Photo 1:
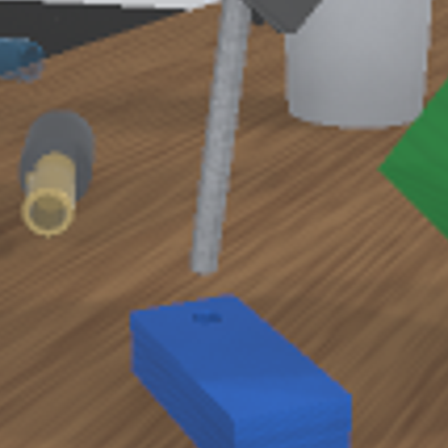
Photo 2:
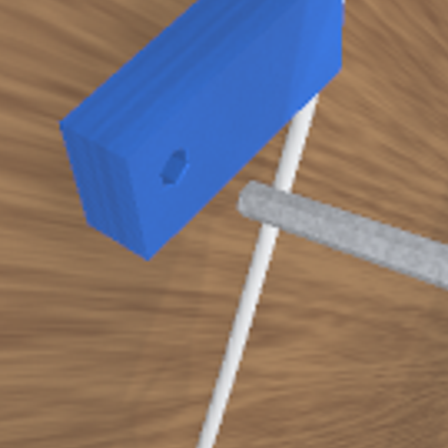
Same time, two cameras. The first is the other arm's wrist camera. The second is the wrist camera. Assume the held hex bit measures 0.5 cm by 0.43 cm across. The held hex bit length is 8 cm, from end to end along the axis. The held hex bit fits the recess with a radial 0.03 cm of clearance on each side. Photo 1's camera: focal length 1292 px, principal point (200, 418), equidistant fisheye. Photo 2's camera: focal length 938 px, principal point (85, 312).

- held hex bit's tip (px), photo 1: (202, 270)
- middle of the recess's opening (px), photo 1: (206, 317)
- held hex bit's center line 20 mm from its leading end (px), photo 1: (216, 163)
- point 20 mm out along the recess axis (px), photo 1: (205, 212)
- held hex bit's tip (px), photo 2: (246, 197)
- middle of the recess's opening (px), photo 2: (175, 168)
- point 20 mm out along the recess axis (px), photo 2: (297, 233)
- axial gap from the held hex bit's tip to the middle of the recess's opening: 10 mm
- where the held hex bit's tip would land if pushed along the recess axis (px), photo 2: (187, 166)
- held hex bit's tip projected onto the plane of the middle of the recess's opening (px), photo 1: (203, 322)
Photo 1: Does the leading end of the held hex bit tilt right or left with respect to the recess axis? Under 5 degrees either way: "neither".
left
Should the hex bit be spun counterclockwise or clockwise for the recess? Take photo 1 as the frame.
Clockwise
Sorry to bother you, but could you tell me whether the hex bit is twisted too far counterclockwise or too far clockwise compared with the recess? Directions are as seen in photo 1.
Counterclockwise
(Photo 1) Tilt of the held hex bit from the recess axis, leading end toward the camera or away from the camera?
away
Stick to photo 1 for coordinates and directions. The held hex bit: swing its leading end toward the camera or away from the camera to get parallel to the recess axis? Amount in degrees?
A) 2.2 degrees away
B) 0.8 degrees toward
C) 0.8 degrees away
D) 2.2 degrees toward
D
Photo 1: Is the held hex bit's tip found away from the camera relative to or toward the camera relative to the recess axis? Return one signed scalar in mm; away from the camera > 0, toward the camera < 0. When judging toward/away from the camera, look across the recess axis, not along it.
-3
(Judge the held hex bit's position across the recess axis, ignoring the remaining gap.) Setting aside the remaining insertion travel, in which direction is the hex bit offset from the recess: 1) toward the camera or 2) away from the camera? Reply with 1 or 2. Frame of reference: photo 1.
1
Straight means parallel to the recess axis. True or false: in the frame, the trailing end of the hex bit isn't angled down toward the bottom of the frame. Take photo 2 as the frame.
True
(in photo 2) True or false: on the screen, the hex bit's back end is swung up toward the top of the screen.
True
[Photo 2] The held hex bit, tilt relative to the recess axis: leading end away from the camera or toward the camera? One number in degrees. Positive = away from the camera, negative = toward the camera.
2.4
